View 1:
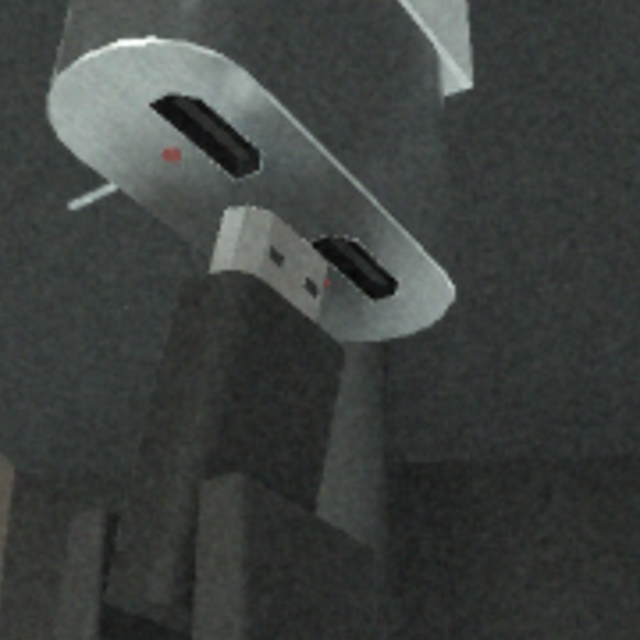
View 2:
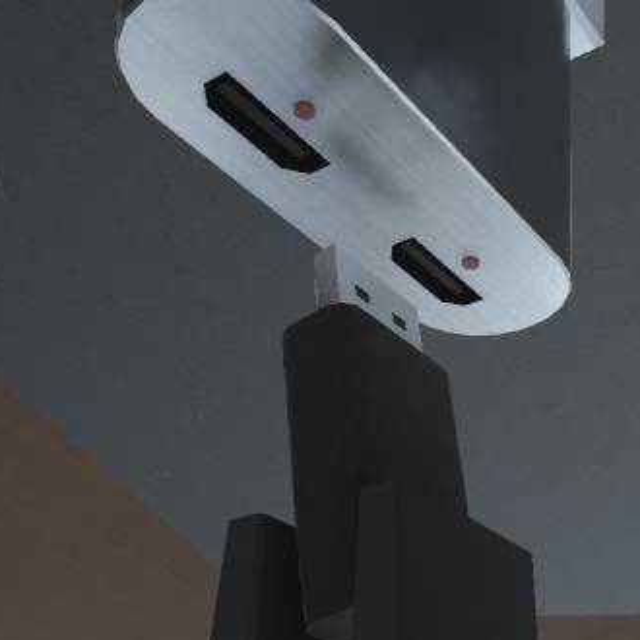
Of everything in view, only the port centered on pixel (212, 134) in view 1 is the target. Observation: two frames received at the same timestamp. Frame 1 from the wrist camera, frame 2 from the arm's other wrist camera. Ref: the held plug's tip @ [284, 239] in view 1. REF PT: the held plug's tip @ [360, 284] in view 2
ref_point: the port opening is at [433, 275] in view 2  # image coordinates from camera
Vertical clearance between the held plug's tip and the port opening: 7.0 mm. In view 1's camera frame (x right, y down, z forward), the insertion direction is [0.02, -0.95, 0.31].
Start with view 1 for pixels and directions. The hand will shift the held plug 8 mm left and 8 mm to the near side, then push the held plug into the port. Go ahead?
No. Tilt the held plug's rear end 8° right and 6° to the near side, pivoting on its tip. Then make that move, and push it straight in.
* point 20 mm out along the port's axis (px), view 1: [196, 303]
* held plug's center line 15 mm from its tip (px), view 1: [254, 372]
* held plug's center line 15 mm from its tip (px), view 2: [374, 404]
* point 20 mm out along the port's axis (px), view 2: [426, 432]
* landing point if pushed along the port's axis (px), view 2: [364, 229]
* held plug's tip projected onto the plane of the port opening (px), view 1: [287, 186]
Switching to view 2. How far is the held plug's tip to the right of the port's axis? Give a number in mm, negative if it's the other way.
-8
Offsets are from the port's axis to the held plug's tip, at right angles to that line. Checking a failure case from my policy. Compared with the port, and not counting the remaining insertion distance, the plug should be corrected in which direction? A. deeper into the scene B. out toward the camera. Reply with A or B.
A
